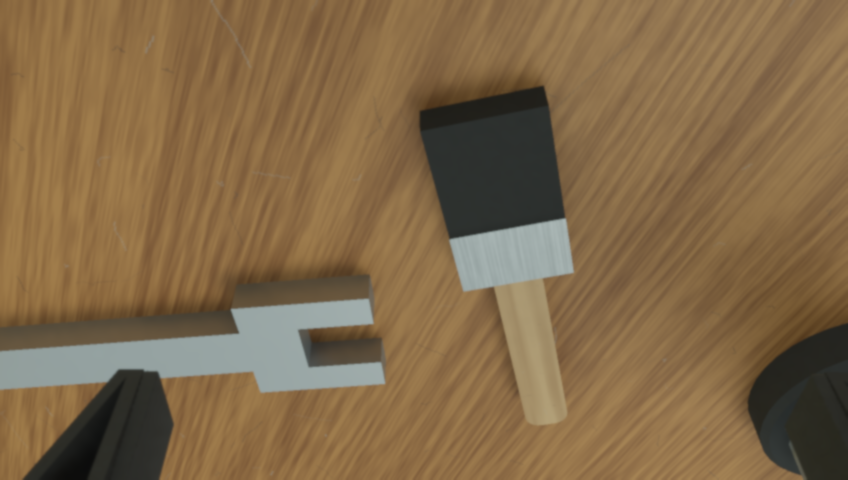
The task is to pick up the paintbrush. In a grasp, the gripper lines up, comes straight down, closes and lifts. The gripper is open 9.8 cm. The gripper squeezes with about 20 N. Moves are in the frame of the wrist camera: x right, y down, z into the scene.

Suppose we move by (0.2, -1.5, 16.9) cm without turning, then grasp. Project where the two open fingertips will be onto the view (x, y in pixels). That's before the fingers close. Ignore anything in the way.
(319, 266) and (587, 268)

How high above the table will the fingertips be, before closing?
0.9 cm

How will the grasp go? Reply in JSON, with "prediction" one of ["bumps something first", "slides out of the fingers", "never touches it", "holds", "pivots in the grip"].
{"prediction": "holds"}
